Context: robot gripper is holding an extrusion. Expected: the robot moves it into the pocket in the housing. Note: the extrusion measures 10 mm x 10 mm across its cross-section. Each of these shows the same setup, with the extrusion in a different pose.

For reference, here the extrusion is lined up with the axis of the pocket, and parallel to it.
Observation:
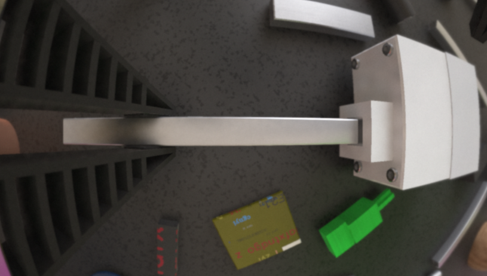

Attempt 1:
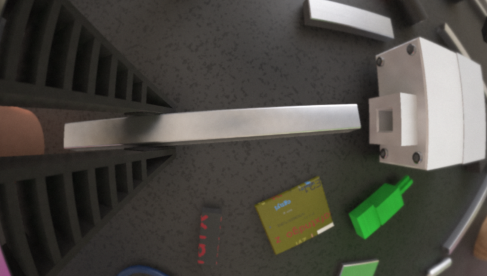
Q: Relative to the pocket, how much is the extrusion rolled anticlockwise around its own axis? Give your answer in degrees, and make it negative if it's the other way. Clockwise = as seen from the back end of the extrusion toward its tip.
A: 10
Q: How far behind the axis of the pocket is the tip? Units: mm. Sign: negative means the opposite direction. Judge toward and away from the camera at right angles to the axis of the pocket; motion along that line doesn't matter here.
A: -5
